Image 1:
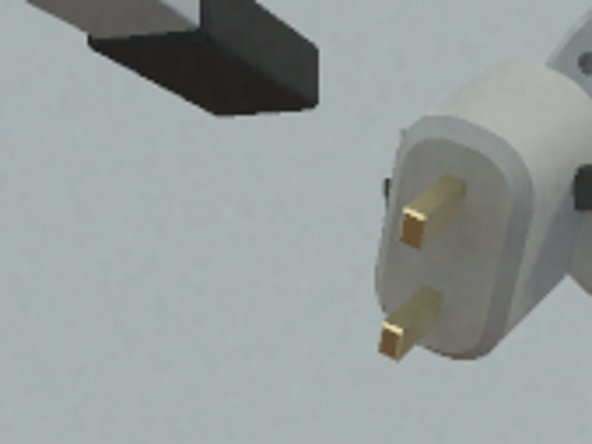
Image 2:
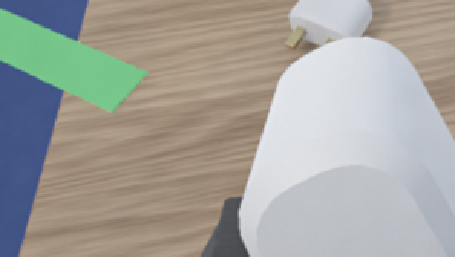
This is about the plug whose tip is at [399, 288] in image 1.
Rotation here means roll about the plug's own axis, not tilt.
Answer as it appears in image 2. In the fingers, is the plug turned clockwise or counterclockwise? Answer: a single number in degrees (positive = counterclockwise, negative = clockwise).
27
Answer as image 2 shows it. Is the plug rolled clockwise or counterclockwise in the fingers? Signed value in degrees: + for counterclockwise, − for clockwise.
27
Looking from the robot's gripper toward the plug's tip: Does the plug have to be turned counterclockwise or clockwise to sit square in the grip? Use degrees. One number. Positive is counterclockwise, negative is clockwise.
-27
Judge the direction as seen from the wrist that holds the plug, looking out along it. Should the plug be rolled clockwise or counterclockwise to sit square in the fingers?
clockwise
